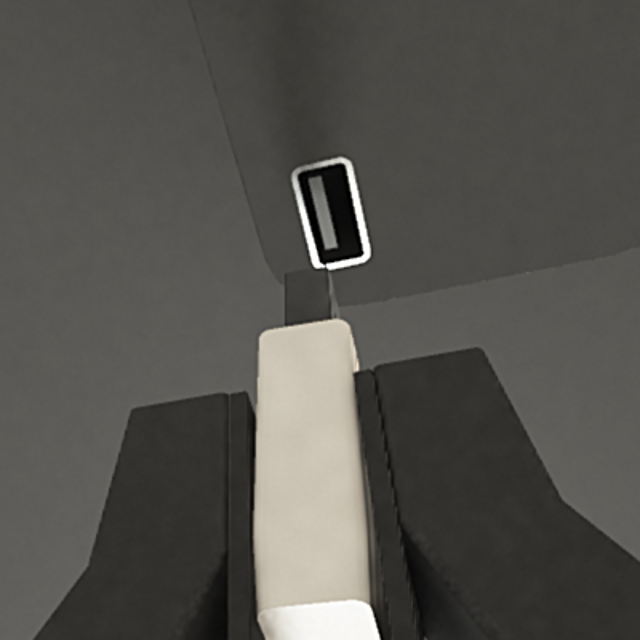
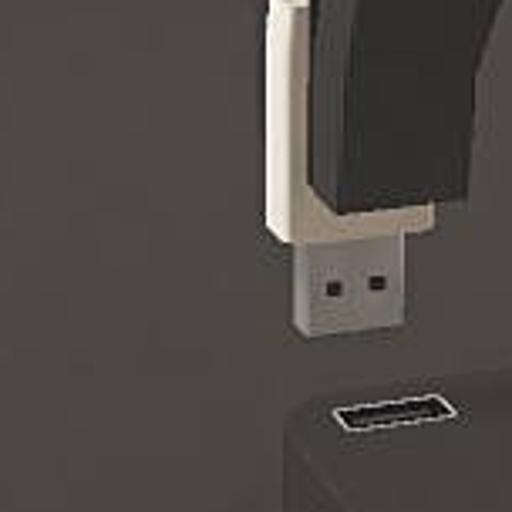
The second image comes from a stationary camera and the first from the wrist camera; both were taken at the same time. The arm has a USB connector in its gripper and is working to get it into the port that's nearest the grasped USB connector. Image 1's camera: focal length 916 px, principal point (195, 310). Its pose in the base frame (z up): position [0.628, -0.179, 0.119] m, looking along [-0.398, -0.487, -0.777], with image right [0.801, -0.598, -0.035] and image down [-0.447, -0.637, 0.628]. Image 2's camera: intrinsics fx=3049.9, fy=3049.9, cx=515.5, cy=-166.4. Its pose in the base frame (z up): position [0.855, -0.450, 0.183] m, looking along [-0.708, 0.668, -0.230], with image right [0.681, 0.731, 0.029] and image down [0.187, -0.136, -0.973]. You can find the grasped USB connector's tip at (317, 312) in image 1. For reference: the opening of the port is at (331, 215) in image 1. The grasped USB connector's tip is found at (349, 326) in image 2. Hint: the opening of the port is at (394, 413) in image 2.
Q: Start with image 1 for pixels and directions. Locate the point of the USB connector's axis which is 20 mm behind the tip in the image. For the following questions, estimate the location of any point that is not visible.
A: (323, 456)
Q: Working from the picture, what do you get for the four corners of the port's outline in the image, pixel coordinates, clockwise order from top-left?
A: (295, 172), (345, 161), (365, 256), (319, 266)
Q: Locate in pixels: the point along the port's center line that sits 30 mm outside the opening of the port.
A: (360, 410)
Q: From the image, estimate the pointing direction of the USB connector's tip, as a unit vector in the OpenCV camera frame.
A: [0.07, -0.64, 0.77]
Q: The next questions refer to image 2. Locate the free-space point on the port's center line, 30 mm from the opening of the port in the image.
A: (399, 172)
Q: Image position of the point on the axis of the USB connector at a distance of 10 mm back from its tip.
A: (349, 245)
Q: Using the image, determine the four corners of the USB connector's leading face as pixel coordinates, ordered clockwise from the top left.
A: (294, 326), (391, 314), (404, 326), (306, 339)
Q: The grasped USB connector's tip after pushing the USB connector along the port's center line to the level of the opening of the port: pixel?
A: (347, 407)
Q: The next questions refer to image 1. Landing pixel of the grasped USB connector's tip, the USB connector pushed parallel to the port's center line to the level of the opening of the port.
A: (311, 255)
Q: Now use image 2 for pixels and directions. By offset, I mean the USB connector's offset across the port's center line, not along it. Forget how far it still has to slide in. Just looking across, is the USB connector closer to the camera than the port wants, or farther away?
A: farther away
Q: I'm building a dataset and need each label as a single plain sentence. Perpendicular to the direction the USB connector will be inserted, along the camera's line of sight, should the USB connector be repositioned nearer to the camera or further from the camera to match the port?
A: It should be repositioned nearer to the camera.
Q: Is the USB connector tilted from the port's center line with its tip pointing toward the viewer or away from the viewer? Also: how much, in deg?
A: 2 degrees toward
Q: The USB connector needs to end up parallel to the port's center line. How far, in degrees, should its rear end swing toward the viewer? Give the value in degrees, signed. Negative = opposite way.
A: 2
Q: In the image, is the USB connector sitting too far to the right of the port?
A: No
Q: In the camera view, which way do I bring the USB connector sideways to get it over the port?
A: To the right
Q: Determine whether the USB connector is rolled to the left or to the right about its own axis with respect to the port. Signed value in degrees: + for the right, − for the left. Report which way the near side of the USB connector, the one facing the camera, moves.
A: 0
